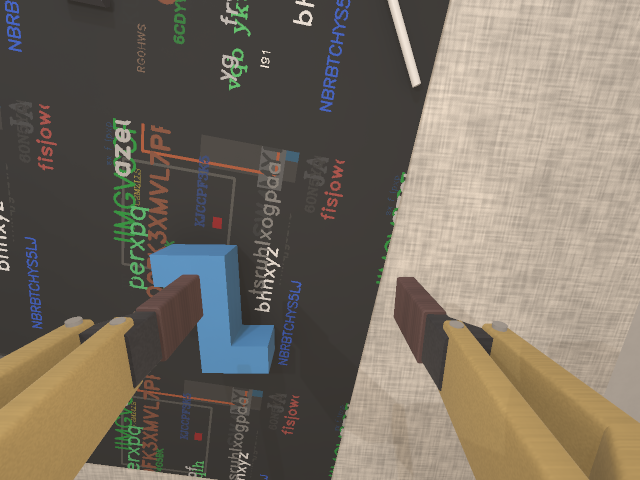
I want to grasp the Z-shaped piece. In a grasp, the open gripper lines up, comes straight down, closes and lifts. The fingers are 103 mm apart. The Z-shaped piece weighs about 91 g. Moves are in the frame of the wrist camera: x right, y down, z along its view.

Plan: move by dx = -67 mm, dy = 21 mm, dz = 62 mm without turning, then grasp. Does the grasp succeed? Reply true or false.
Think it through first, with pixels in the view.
Open fingertips: [149, 306] and [284, 307]
Their height above the table: 16 mm
Way in: clear.
The fingers overlap it by 13 mm from their tips.
Width at the pads: 23 mm
Once gripped, the pads press on it head-on.
Weight: about 91 g
Center of mass: [219, 307], 1 mm horizontally from the middle of where it's gripped
The pads can hold that.
Answer: true

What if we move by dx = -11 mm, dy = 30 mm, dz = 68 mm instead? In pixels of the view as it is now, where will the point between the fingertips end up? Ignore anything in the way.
[291, 316]

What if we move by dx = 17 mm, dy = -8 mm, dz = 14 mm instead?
[329, 277]
